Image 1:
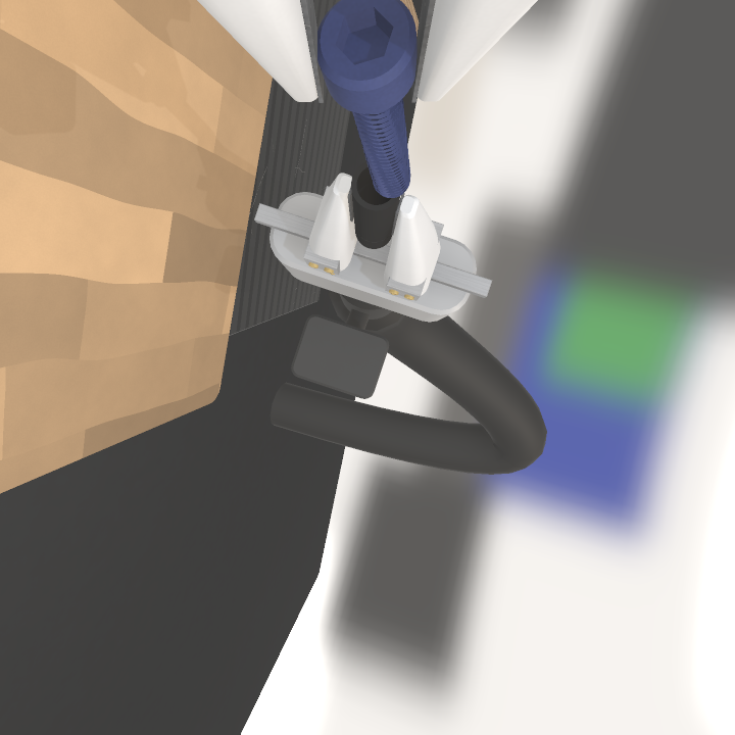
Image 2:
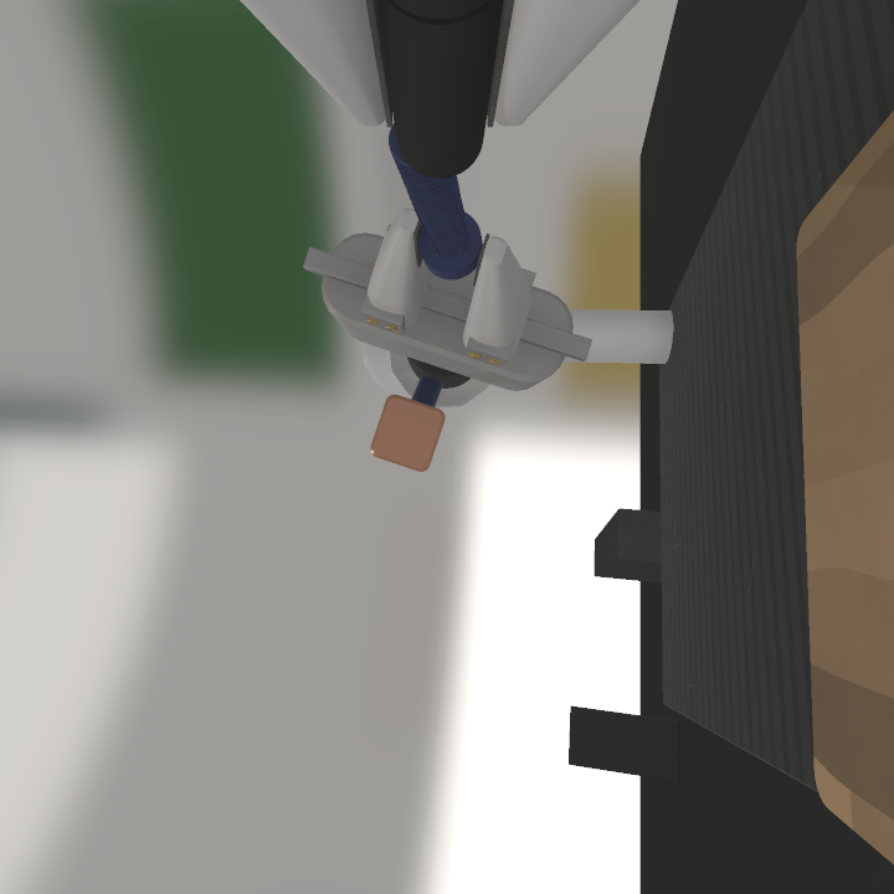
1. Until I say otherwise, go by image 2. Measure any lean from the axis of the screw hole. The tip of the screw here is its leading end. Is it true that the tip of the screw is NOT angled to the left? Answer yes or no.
no
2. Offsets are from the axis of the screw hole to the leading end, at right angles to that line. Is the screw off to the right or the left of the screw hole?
It's off to the left.
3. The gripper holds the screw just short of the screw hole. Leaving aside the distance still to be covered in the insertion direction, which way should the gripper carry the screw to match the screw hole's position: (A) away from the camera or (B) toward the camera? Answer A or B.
B
